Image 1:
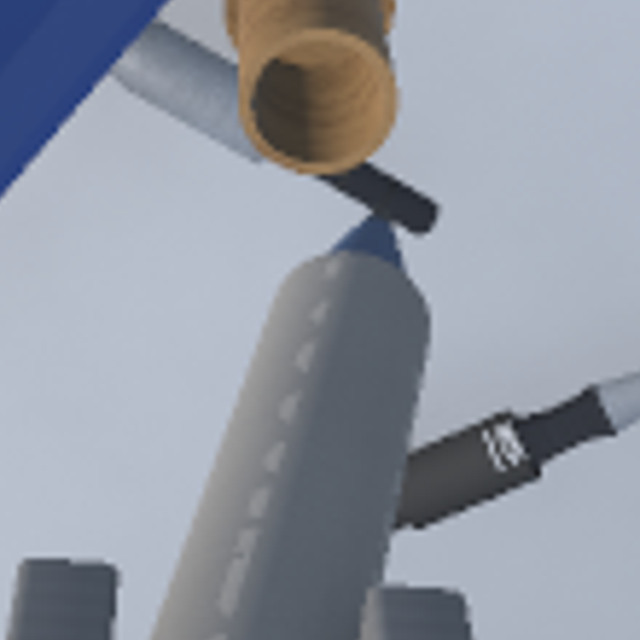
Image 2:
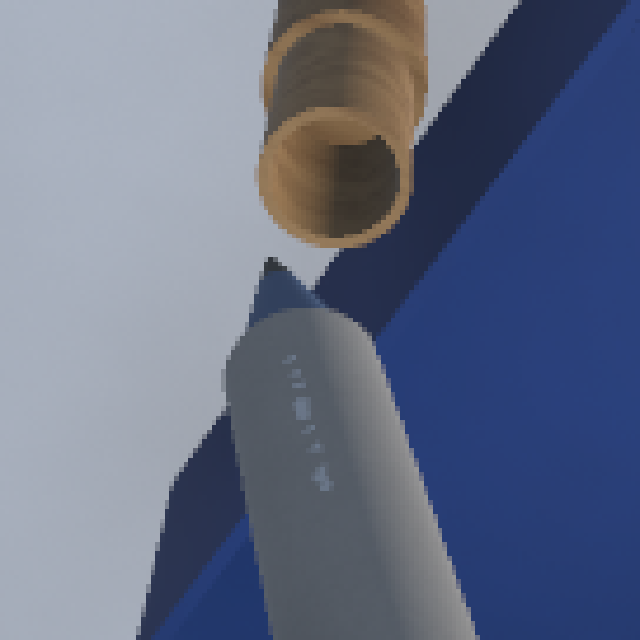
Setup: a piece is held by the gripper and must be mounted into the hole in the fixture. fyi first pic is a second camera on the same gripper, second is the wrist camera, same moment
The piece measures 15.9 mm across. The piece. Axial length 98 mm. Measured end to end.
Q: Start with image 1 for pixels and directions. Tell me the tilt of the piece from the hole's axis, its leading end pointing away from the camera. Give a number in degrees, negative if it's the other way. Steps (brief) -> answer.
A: Leading end at (381, 213)
50 mm back along its center line: (313, 455)
If it were straight, that would be at (421, 477)
The difference has a component of 28.0 px nearer to the camera
At about 9.51 px/mm, that's 28.0 / 9.51 = 2.9 mm
Its rear end leans asin(2.9 / 50) = 3° that way, so its leading end points further from the camera
Answer: 3
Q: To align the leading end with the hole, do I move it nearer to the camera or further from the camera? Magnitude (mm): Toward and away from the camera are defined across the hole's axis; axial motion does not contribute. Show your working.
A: Image 1: leading end at (381, 213), hole at (318, 103)
Image 2: leading end at (271, 263), hole at (334, 179)
Let g be the gap along the axis, d the offset away from image 1's camera, and s the offset to the right in image 1
s ≈ 5.7 mm
In image 1 it looks 12.8 mm out along the axis: 0.41 g + 0.91 d - 0.03 s = 12.8
In image 2 it looks 10.3 mm out along the axis: 0.4 g - 0.86 d + 0.32 s = 10.3
Solving: g = 26.3 mm, d = 2.4 mm
Answer: Nearer, 2.4 mm
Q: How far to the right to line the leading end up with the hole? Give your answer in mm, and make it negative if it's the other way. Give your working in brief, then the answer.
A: Leading end at (381, 213), hole at (318, 103)
Gap along the axis ≈ 26.4 mm
Pushed straight in, it lands at (366, 114)
Its miss has a component of 46.1 px to the right
Scale that way ≈ 8.13 px/mm
Offset = 46.1 / 8.13 = 5.7 mm
Answer: -5.7
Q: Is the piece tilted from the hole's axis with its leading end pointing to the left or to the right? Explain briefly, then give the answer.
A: Leading end at (381, 213)
50 mm back along its center line: (313, 455)
If it were straight, that would be at (421, 477)
The difference has a component of 104.5 px to the left
At about 11.5 px/mm, that's 104.5 / 11.5 = 9.1 mm
Its rear end leans asin(9.1 / 50) = 10° that way, so its leading end points to the right
Answer: Right
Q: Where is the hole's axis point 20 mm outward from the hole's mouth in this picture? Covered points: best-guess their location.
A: (325, 175)
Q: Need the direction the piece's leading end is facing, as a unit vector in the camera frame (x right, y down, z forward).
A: [0.19, -0.40, 0.90]
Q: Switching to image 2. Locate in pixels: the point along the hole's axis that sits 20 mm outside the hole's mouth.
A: (327, 246)
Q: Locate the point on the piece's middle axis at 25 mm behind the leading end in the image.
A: (301, 372)
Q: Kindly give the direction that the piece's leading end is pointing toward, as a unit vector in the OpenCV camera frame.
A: [-0.19, -0.45, 0.87]
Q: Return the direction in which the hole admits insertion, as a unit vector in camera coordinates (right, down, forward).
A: [0.00, -0.44, 0.90]
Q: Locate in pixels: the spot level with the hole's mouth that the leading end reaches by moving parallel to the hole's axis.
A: (286, 172)
